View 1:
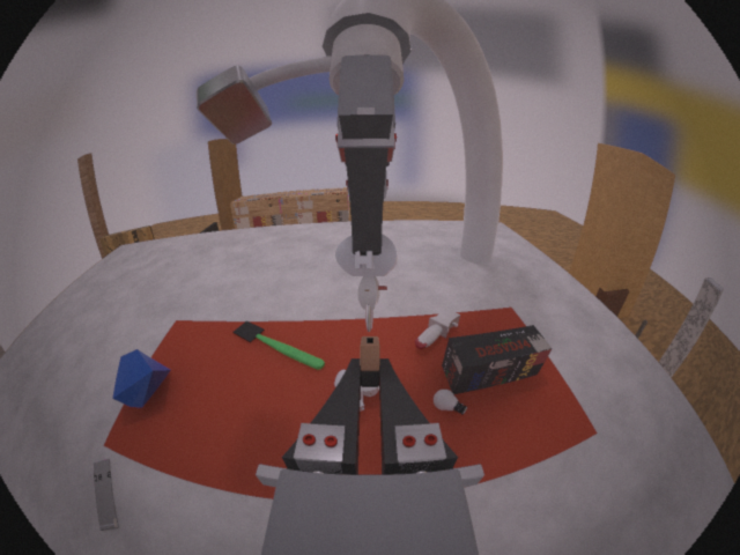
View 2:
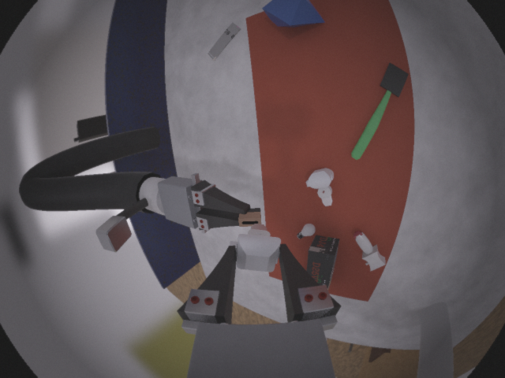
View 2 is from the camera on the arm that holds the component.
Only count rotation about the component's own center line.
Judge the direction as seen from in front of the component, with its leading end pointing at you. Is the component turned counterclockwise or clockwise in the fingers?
Counterclockwise
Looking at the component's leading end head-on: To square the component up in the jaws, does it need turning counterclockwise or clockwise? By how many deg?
Clockwise, 7.3 deg
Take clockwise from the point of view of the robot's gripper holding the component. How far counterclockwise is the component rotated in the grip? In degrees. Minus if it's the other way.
-7.3
